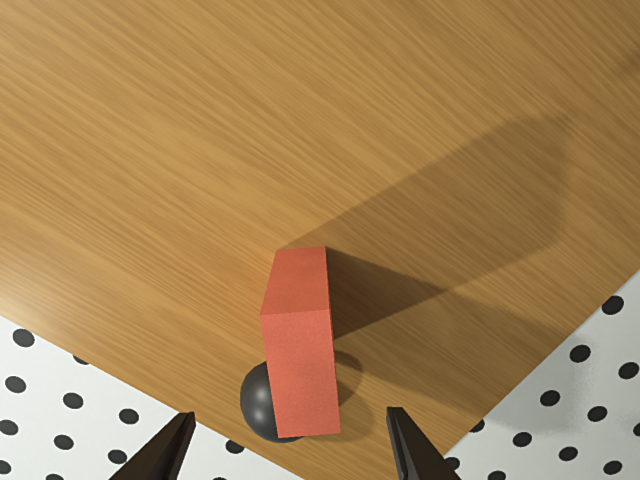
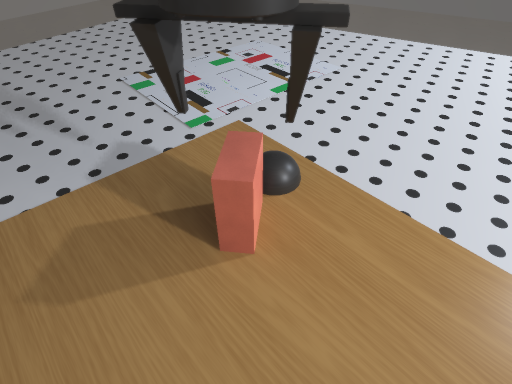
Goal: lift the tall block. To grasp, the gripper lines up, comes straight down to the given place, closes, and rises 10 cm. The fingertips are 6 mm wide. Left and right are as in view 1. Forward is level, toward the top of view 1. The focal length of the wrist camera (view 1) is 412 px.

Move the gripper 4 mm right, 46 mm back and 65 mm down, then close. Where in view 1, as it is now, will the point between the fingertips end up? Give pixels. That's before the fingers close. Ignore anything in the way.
[309, 395]

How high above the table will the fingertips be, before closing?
41 mm

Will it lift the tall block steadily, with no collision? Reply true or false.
true
